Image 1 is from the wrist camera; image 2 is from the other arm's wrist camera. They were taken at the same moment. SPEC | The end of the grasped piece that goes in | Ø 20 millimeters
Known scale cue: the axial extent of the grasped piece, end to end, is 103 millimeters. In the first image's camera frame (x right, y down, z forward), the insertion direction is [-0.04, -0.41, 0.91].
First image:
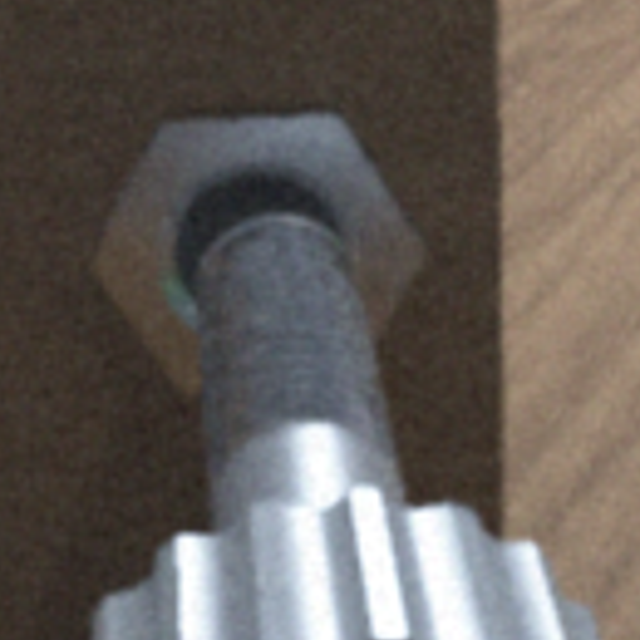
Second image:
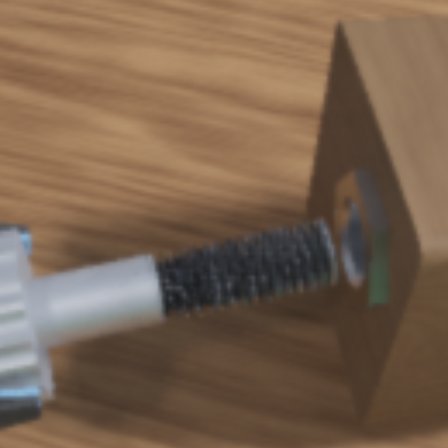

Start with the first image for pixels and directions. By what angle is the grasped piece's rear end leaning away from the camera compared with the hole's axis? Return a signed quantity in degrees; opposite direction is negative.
5

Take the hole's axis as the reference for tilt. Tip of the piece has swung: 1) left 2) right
1
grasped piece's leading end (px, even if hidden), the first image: x=276, y=283
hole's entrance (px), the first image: x=258, y=259
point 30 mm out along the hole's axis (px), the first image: x=253, y=358
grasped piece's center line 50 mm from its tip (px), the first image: x=307, y=510
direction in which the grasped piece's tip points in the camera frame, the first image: [-0.11, -0.48, 0.87]
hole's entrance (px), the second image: x=352, y=242
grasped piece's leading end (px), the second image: x=328, y=252
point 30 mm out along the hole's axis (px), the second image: x=247, y=252
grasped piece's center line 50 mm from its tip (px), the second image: x=152, y=289
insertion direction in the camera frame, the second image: [0.99, -0.10, 0.06]
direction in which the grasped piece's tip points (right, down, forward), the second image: [0.98, -0.20, 0.03]
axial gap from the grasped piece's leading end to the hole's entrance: 7.5 mm
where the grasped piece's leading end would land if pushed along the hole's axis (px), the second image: x=353, y=249
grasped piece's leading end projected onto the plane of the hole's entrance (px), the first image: x=277, y=260

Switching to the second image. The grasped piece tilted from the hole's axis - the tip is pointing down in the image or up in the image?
up

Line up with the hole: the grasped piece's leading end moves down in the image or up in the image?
up

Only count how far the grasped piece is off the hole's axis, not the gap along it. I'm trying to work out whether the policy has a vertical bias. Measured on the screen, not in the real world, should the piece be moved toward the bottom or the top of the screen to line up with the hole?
Top
